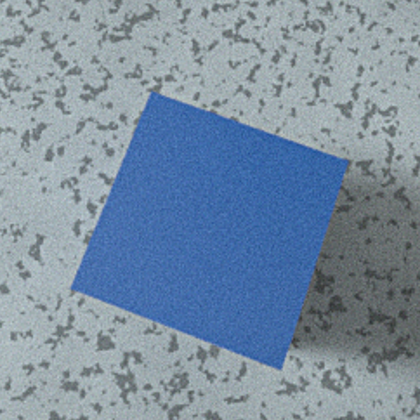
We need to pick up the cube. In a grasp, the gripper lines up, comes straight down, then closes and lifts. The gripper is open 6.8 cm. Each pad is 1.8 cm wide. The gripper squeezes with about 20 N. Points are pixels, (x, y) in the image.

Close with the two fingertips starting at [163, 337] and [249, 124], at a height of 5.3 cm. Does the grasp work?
Yes
